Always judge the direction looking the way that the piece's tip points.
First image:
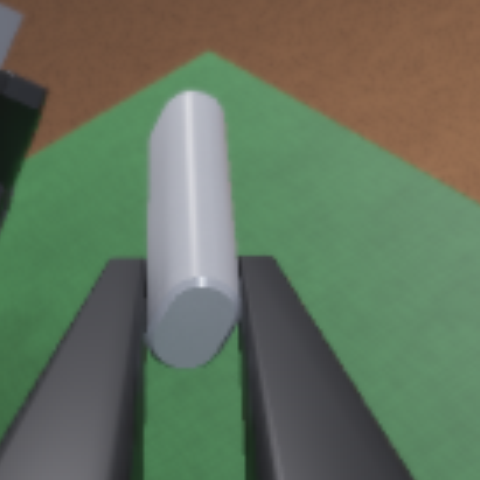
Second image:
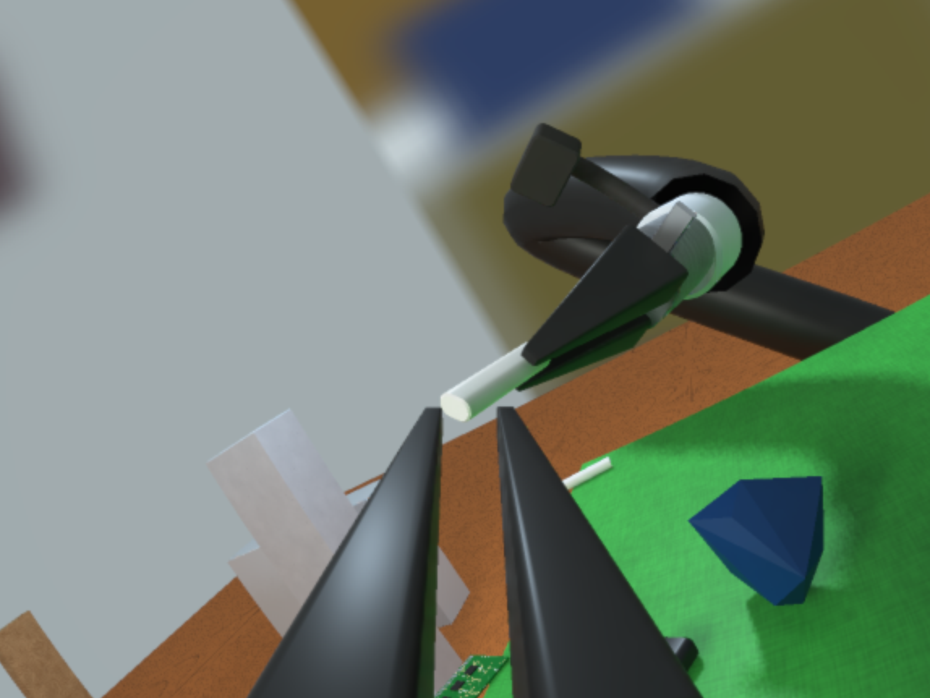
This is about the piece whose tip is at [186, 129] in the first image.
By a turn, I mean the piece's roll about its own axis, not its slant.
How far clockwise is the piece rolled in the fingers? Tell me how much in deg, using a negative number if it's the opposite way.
+26.3
